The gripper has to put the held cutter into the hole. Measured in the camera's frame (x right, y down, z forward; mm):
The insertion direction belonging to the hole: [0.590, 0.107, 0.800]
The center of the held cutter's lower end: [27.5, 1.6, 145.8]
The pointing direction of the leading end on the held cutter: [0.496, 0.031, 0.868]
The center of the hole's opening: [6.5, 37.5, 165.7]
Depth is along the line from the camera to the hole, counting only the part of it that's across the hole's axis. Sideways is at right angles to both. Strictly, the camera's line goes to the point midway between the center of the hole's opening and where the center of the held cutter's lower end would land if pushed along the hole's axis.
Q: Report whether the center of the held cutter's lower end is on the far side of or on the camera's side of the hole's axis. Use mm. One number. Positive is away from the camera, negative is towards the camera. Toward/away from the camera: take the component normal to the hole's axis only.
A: -31.0
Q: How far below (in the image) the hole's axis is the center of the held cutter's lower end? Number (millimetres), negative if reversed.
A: -33.4
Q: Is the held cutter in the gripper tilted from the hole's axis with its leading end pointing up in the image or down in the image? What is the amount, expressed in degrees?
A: up, 5 degrees
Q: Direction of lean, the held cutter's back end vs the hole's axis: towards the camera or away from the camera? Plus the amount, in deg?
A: towards, 6 degrees
